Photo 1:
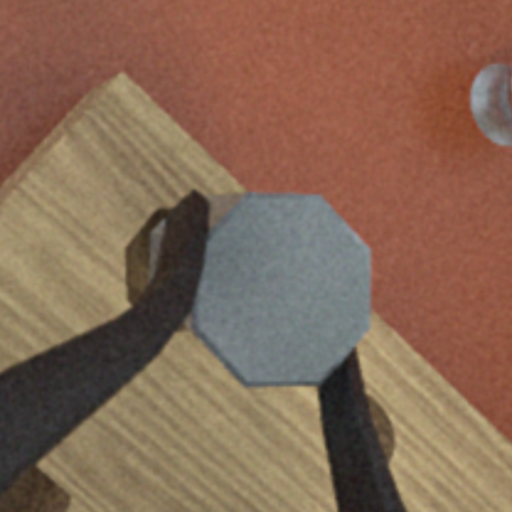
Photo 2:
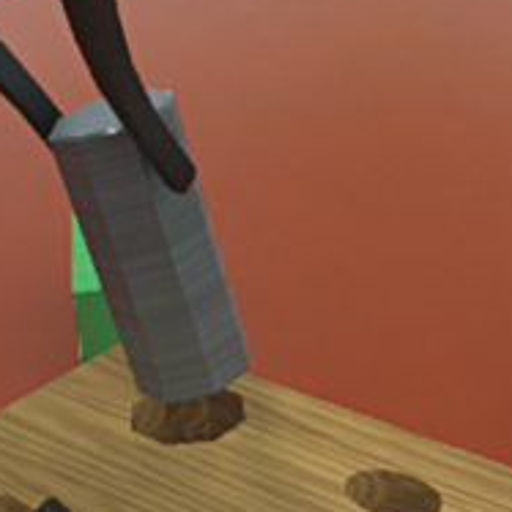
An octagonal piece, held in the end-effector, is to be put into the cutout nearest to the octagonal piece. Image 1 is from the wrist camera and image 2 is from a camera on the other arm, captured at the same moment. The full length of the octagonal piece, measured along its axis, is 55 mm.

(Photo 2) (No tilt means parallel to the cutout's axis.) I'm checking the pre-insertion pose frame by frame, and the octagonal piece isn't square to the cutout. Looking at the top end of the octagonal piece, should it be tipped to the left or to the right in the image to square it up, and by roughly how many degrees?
To the right, about 12°
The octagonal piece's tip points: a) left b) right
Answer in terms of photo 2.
b
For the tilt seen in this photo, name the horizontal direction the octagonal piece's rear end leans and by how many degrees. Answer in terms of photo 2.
Left, 12°
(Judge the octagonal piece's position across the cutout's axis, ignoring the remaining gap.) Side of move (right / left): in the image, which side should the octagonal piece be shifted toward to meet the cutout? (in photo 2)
Left
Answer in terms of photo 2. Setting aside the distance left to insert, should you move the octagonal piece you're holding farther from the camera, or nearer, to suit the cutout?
Nearer
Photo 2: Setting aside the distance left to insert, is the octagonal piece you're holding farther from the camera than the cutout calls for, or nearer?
Farther
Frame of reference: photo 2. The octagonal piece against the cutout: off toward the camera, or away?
away
